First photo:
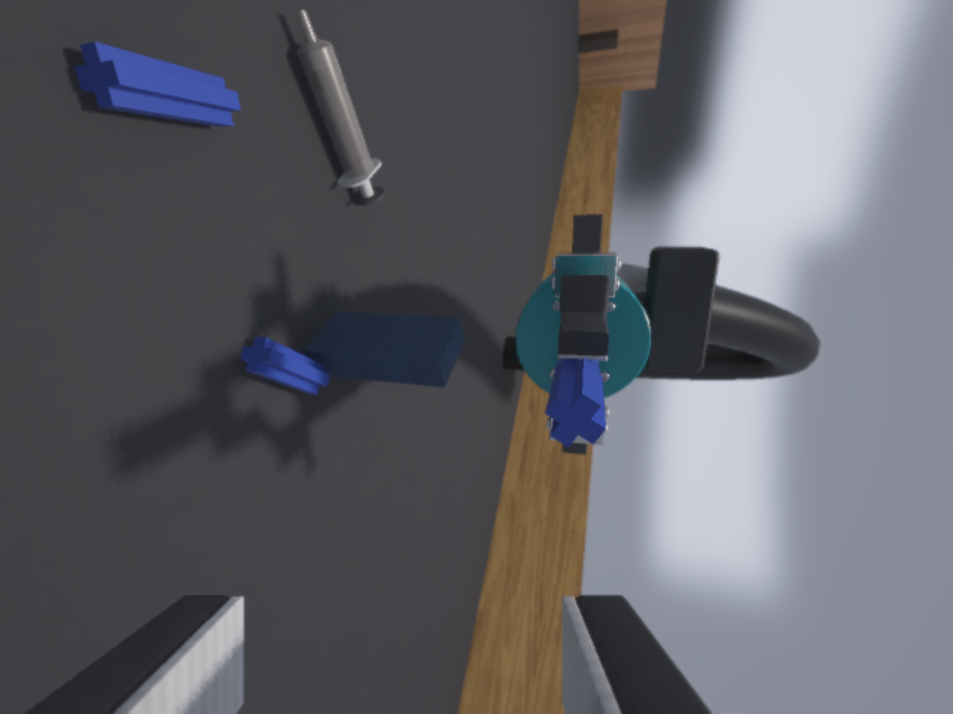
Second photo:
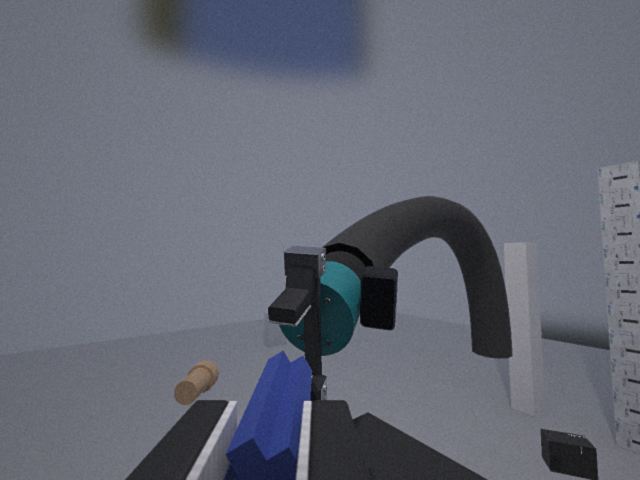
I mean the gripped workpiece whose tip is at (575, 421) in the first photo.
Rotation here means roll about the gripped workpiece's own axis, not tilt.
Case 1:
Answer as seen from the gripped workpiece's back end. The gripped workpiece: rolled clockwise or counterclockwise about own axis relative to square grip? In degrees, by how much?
31 degrees counterclockwise
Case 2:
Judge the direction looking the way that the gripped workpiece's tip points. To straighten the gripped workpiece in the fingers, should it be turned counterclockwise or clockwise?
clockwise
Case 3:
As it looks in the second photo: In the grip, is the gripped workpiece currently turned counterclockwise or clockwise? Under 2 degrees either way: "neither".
counterclockwise
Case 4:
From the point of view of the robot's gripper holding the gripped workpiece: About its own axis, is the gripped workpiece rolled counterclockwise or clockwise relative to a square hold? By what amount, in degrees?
31 degrees counterclockwise
